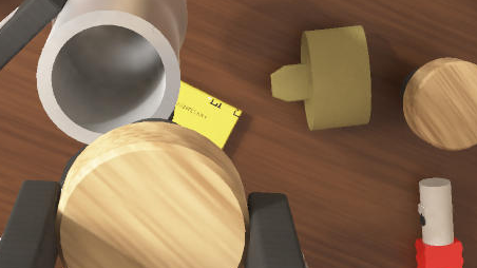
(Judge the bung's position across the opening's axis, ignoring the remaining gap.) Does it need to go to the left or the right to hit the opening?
left
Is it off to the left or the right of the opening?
right
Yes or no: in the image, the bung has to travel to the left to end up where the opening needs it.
Yes
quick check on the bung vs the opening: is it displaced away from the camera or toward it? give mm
away from the camera, 12.0 mm
